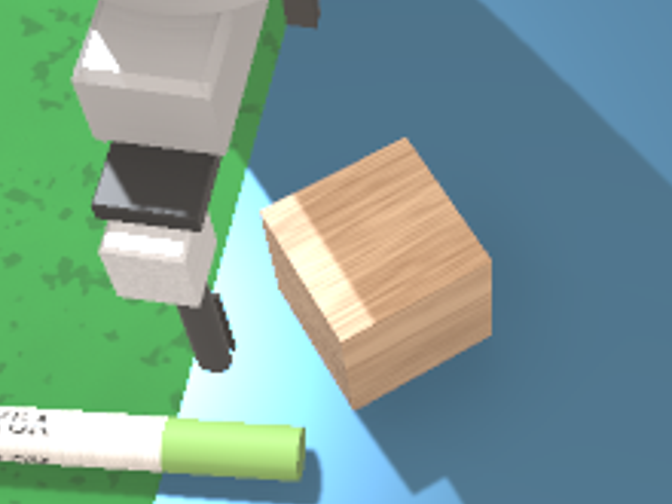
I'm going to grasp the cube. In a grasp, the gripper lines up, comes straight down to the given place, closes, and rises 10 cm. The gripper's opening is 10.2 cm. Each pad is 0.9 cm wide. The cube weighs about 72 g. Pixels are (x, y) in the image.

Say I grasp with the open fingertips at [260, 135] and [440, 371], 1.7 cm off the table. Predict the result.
It's held firmly, and lifts cleanly.
